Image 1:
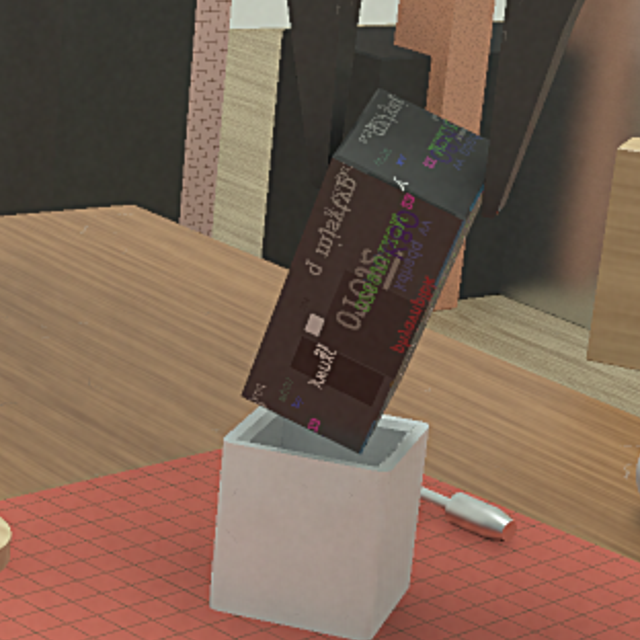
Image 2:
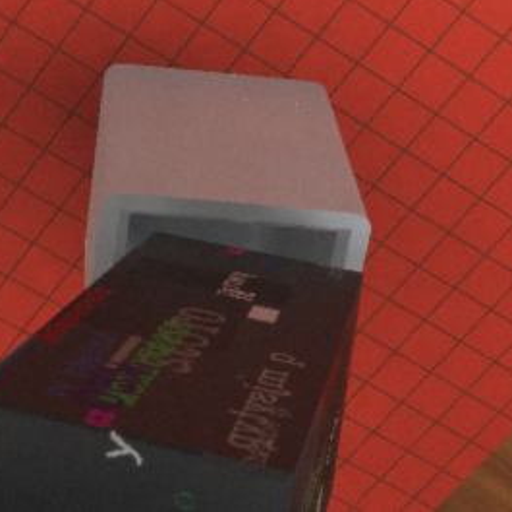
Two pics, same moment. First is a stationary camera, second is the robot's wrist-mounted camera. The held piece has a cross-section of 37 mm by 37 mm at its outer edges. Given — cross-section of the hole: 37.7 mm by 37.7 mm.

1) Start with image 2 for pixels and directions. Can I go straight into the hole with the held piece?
No. Tilt the held piece's rear end 12.9° right and 23.6° farther from the camera, pivoting on its tip. Move the held piece 3 mm left and 1 mm farther from the camera. Then slide it straight in.

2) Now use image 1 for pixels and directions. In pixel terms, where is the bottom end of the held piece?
(321, 390)

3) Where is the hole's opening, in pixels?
(328, 432)

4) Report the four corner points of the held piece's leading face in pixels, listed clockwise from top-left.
(286, 328), (397, 382), (358, 453), (243, 398)

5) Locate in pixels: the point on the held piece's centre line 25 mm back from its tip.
(348, 325)

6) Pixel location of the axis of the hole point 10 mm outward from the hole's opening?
(332, 398)

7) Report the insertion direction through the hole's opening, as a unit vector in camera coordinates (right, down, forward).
[-0.09, 0.93, 0.36]

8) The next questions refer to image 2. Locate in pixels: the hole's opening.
(220, 314)

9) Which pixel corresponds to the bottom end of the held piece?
(243, 354)

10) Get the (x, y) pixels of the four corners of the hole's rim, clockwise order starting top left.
(130, 219), (339, 237), (304, 403), (108, 387)

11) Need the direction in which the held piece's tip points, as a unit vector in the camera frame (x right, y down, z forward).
[0.26, -0.02, 0.97]

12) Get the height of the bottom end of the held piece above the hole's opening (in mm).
13

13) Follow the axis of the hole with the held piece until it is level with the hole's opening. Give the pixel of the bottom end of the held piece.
(236, 308)

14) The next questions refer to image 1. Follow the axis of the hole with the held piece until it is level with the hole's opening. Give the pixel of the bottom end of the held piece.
(317, 432)

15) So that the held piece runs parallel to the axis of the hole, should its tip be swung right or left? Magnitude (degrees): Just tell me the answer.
12.8° right

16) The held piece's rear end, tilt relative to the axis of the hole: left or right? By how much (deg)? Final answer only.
12.8° right
